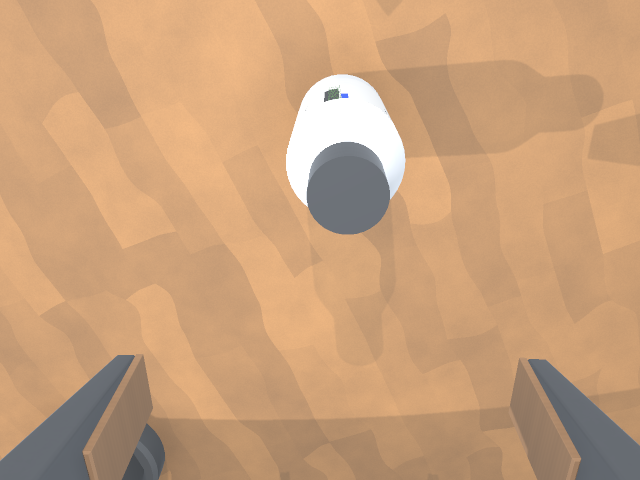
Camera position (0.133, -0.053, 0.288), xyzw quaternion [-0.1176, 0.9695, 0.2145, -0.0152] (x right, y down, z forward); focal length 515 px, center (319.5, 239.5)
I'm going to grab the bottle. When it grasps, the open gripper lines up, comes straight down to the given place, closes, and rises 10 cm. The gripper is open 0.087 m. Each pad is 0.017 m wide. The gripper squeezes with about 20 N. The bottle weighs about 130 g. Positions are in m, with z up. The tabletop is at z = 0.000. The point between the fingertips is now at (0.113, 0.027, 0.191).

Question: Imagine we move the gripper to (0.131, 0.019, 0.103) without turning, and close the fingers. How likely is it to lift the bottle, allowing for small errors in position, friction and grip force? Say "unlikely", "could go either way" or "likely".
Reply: could go either way

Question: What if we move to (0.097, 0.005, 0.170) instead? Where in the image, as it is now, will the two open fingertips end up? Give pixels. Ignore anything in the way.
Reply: (245, 277) and (578, 279)

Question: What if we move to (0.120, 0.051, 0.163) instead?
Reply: (149, 374) and (432, 377)

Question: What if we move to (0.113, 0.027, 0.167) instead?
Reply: (176, 324) and (485, 327)
